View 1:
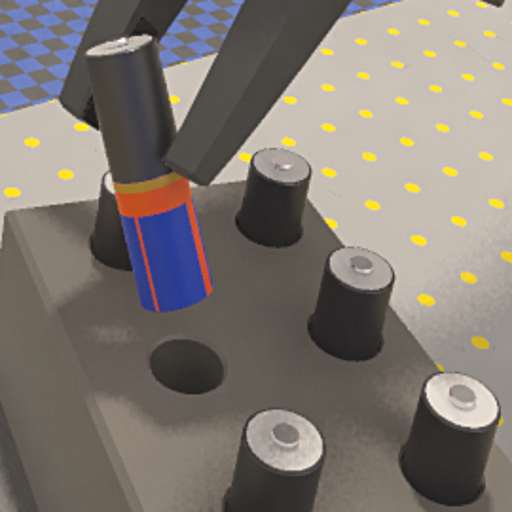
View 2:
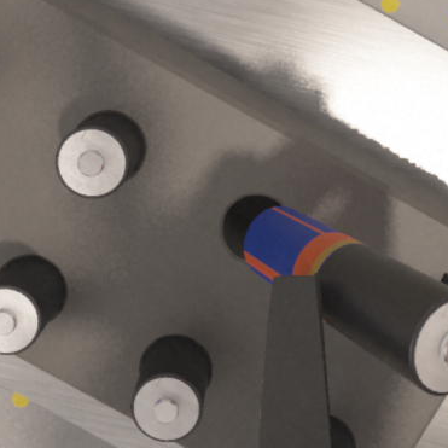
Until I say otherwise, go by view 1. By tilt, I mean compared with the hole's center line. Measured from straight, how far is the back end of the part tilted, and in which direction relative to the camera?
16°, away from the camera
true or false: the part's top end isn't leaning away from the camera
false
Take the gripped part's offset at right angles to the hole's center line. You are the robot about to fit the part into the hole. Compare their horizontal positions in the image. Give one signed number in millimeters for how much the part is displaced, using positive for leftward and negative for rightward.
+4.2 mm
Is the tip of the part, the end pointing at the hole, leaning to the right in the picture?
Yes
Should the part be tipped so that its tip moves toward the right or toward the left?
Its tip should move toward the left.
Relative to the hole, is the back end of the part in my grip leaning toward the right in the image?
No
